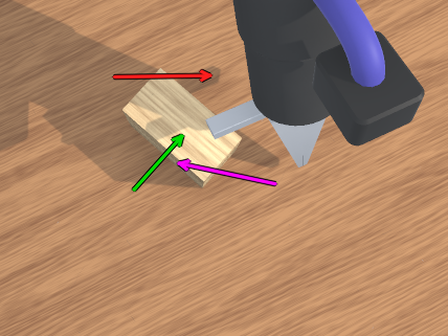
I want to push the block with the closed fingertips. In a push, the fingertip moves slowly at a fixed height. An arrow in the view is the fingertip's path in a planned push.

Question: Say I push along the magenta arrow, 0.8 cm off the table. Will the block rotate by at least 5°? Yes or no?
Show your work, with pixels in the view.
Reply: The push goes from [275, 183] to [179, 163].
In the view, it goes mostly left.
The center of mass is at [182, 131]. Projected to the push's height, it's at [182, 136].
The push's line passes below the center of mass.
Pushing left, below the center of mass, turns it clockwise.
Answer: Yes
